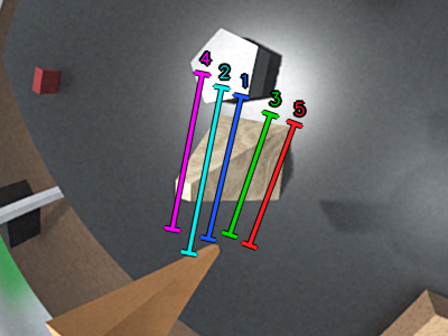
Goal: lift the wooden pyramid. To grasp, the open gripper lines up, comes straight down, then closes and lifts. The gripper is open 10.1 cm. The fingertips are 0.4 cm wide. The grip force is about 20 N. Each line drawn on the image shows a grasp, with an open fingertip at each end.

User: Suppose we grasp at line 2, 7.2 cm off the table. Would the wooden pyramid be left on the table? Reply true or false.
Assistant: false
